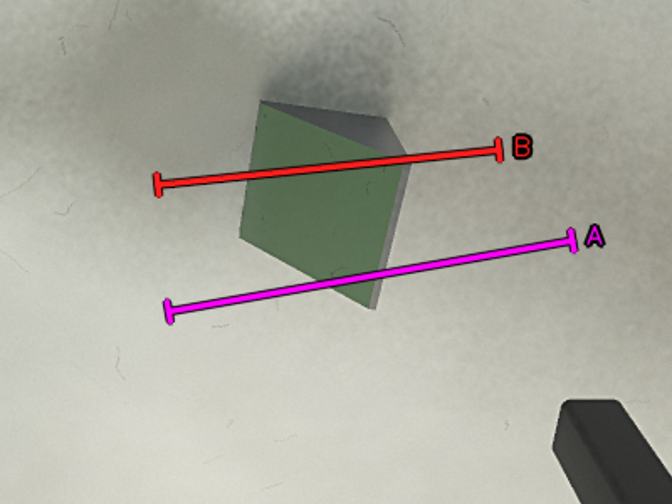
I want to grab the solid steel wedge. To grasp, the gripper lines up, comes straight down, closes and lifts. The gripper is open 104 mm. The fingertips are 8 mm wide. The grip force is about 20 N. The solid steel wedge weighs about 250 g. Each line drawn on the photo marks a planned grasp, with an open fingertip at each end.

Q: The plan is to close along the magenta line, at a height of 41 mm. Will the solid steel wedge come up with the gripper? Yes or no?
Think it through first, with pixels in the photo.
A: Open fingertips: [168, 311] and [572, 240]
Way in: clear.
Between the pads: nothing. They close 4 mm short of it.
Answer: No
